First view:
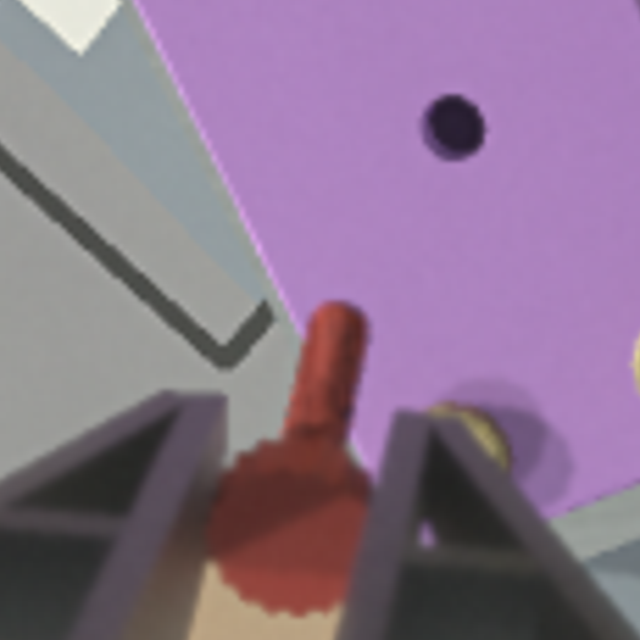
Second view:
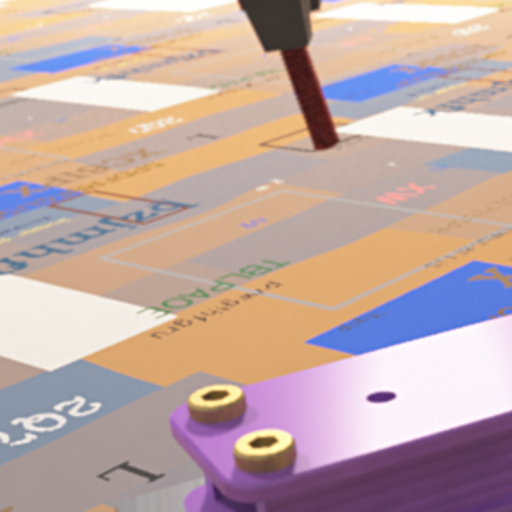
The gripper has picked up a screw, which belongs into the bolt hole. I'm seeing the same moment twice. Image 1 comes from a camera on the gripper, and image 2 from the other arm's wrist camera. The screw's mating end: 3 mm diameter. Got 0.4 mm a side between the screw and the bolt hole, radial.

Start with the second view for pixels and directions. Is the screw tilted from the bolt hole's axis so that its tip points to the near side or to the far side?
far side
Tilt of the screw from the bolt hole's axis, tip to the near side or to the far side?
far side
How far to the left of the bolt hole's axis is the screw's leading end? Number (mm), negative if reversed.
2.9
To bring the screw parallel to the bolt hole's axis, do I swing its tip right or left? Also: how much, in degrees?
left, 12°
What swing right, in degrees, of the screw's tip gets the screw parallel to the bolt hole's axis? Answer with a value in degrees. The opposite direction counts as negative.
-12
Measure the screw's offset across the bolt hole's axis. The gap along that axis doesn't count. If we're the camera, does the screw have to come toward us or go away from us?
away from us
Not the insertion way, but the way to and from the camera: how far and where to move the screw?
1.9 mm farther from the camera
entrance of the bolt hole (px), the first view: (452, 128)
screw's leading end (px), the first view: (339, 327)
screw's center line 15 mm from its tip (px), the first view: (302, 495)
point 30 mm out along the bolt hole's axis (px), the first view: (295, 266)
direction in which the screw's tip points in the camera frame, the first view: [0.05, -0.56, 0.83]
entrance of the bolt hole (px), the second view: (381, 397)
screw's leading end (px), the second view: (327, 144)
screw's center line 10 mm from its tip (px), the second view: (295, 55)
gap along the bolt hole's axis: 30.0 mm
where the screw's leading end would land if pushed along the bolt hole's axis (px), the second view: (357, 406)
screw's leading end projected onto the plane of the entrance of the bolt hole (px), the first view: (489, 180)
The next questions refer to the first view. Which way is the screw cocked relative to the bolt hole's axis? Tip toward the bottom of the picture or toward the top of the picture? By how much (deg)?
up, 12°
